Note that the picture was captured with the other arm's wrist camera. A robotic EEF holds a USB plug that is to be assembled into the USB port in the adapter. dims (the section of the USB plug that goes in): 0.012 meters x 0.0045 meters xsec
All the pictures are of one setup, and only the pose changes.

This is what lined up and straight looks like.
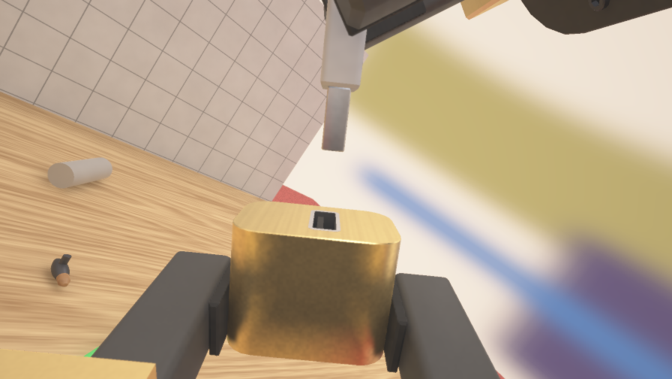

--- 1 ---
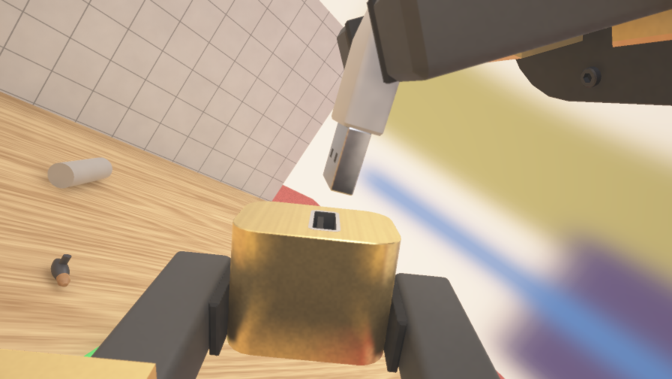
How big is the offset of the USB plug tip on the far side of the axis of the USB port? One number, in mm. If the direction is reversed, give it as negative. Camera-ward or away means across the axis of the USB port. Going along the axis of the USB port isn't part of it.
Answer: -5.3
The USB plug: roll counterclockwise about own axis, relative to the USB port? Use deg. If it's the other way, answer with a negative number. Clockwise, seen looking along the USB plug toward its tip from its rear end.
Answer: 8

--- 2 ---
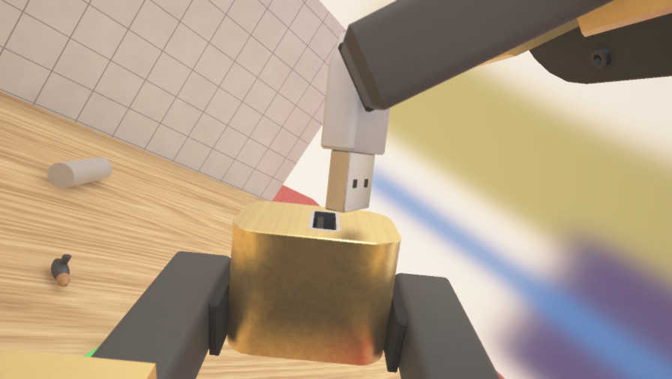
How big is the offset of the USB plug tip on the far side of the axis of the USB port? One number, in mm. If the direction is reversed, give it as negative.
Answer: -1.9
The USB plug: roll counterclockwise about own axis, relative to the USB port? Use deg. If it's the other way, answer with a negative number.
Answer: -31

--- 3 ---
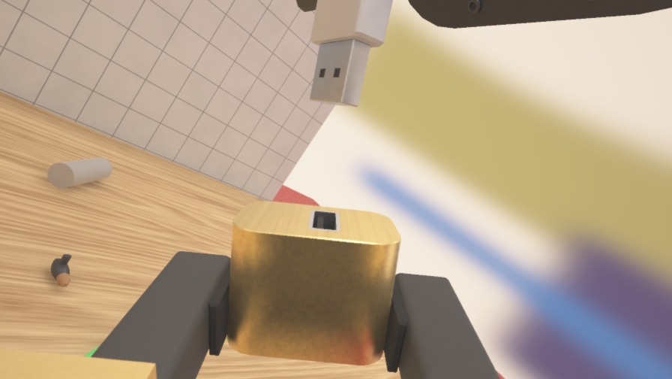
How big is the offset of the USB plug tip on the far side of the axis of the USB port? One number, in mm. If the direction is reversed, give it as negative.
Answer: 1.7
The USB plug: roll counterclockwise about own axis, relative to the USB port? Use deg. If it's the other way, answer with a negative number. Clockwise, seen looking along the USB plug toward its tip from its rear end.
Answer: 34

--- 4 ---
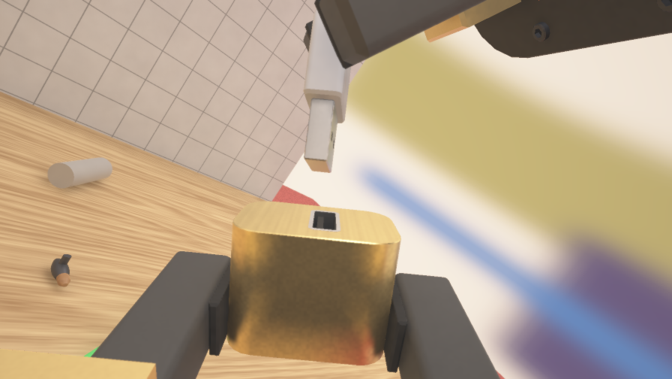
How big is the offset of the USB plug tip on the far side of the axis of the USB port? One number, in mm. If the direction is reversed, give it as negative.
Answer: -3.7
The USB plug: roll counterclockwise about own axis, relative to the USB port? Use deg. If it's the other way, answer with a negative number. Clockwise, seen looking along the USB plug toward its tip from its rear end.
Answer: -7

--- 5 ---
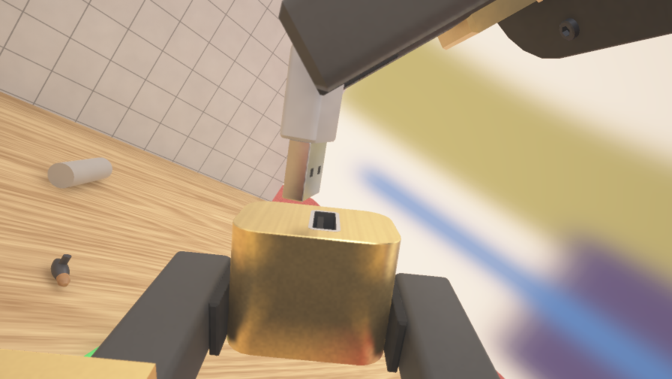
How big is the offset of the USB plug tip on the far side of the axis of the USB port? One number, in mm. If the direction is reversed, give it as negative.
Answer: -0.5
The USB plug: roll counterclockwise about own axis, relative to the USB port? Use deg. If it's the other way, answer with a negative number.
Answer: -15

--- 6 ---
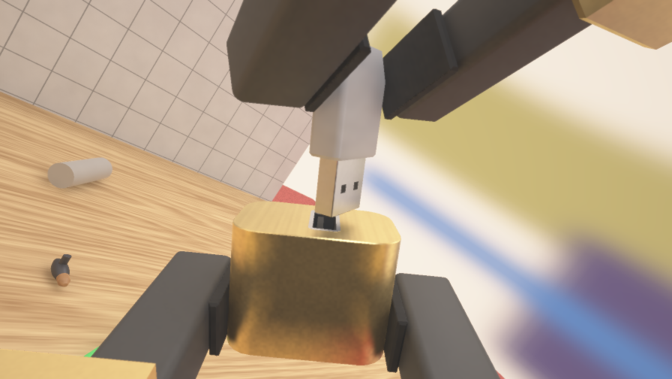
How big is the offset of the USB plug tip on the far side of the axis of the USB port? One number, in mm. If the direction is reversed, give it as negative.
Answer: 0.3
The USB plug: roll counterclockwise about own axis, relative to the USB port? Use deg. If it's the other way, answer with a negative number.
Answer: -33

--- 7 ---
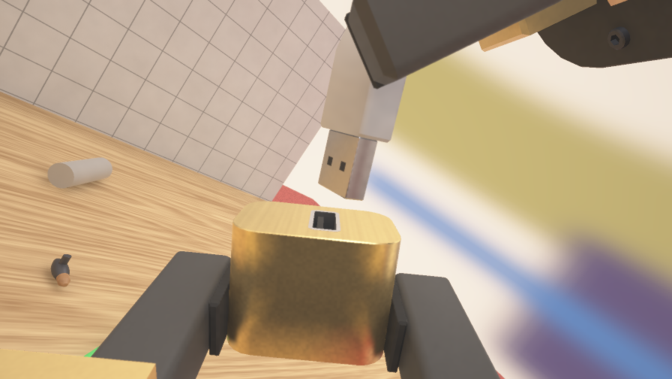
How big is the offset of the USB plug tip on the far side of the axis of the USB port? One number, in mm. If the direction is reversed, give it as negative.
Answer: -3.2
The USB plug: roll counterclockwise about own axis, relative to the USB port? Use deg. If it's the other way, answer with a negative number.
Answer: 28
